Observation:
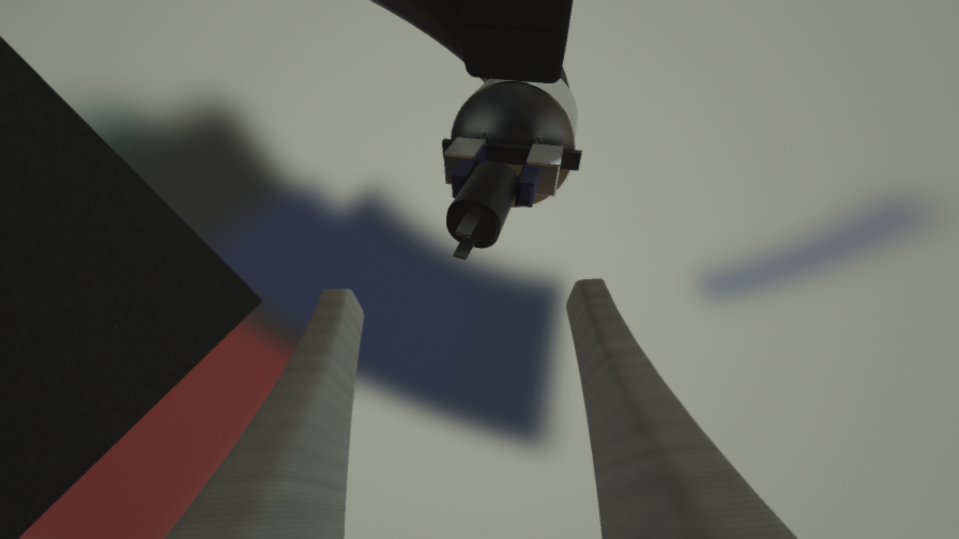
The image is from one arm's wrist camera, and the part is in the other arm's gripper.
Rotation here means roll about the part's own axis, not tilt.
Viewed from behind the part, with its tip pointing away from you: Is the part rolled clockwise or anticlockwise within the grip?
anticlockwise
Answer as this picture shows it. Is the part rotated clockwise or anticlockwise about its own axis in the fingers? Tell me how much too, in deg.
8 deg clockwise
